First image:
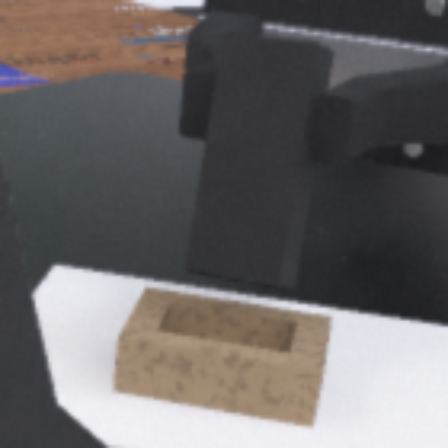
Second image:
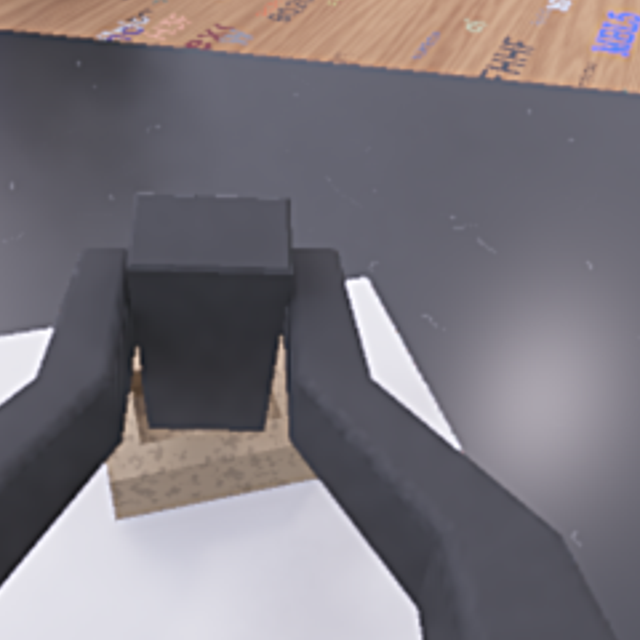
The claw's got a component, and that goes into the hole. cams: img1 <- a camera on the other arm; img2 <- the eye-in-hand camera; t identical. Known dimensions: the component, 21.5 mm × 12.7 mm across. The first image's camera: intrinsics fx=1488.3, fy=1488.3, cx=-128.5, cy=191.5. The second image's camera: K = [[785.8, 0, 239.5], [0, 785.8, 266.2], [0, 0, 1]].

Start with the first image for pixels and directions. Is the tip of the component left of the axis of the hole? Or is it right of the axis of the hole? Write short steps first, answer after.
Bottom at (239, 280), hole at (227, 326)
Gap along the axis ≈ 7.9 mm
Pushed straight in, it lands at (235, 313)
Its miss has a component of 6.0 px right
Scale that way ≈ 4.62 px/mm
Offset = 6.0 / 4.62 = 1.3 mm
So: right
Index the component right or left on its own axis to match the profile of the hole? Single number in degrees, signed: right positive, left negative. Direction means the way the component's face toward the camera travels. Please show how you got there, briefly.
Across its bottom, its midline runs from (196, 272) to (283, 288)
Matched to the hole, that would run from (194, 272) to (285, 288)
So it's rolled about 13° left
So: 13
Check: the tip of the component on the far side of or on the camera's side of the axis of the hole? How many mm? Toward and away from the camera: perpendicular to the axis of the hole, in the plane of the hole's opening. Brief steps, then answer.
The first image: bottom at (239, 280), hole at (227, 326)
The second image: bottom at (207, 400), hole at (202, 393)
Let g be the gap along the axis, d the offset away from the first image's camera, and s the offset to the right in the first image
s ≈ 1.3 mm
In the first image it looks 10.4 mm out along the axis: 0.93 g + 0.36 d = 10.4
In the second image it looks -1.4 mm out along the axis: 0.65 g - 0.74 d - 0.19 s = -1.4
Solving: g = 7.9 mm, d = 8.5 mm
So: 8.5 mm to the far side
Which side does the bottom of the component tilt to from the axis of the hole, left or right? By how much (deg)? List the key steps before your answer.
Bottom at (239, 280)
50 mm back along its center line: (276, 59)
If it were straight, that would be at (265, 61)
The difference has a component of 10.5 px right
At about 4.73 px/mm, that's 10.5 / 4.73 = 2.2 mm
Its upper end leans asin(2.2 / 50) = 3° that way, so its bottom points left
So: 3° left
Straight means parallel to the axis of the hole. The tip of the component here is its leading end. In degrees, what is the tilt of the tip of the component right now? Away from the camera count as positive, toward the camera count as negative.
-16°
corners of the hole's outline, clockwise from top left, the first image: (170, 301), (298, 321), (290, 353), (155, 330)
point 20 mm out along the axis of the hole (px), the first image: (238, 240)
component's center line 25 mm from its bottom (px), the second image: (208, 336)
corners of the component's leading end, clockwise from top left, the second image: (156, 372), (260, 374), (261, 430), (151, 427)
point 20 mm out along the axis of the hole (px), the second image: (199, 323)
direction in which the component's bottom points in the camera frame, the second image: [-0.04, 0.56, 0.83]
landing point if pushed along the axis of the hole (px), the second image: (208, 426)
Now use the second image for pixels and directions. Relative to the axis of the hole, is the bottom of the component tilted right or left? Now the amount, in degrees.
1° left
